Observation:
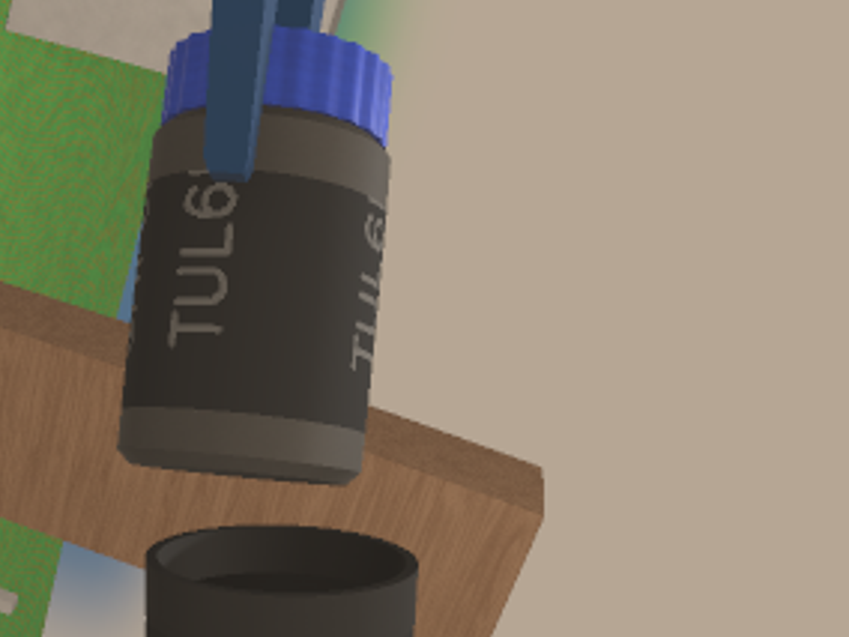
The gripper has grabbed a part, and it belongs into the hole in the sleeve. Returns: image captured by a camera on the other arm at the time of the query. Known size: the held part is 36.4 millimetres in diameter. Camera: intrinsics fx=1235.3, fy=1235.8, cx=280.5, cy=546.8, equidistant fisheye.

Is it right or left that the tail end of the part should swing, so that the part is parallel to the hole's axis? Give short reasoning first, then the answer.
Leading end at (237,474)
50 mm back along its center line: (271,149)
If it were straight, that would be at (246,133)
The difference has a component of 25.1 px right
At about 6.77 px/mm, that's 25.1 / 6.77 = 3.7 mm
Its tail end leans asin(3.7 / 50) = 4° that way, so its leading end points left
Final answer: left

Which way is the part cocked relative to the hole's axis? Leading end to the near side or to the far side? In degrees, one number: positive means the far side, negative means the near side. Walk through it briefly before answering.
If it were straight, the part would be seen about 79° from end-on
It's seen about 92° from end-on
Its tail end leans 92 - 79 = 13° to the far side, so its leading end points to the near side
Final answer: -13

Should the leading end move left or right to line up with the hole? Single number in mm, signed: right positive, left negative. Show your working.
Leading end at (237,474), hole at (282,556)
Gap along the axis ≈ 12.3 mm
Pushed straight in, it lands at (235,554)
Its miss has a component of 46.3 px left
Scale that way ≈ 6.65 px/mm
Offset = 46.3 / 6.65 = 7.0 mm
Final answer: 7.0

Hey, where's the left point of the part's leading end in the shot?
(129,463)

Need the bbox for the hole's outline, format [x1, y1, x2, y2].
[157, 527, 406, 592]

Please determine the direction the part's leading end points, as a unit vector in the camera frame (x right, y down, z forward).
[-0.10, 0.99, 0.03]

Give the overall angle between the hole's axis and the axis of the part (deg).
14°
